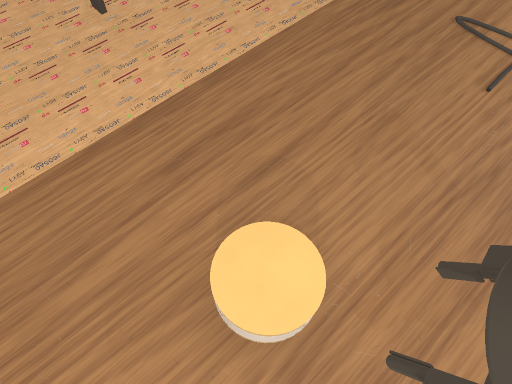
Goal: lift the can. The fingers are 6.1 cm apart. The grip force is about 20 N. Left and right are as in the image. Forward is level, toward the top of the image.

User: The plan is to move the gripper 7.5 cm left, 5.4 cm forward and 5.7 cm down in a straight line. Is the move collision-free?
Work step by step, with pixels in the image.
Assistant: Path of the gripper's tip: (417, 311) to (282, 258)
Height above the table: 7.2 cm to 1.5 cm
After 6.6 cm, a finger hits the can at (306, 314).
Answer: No.
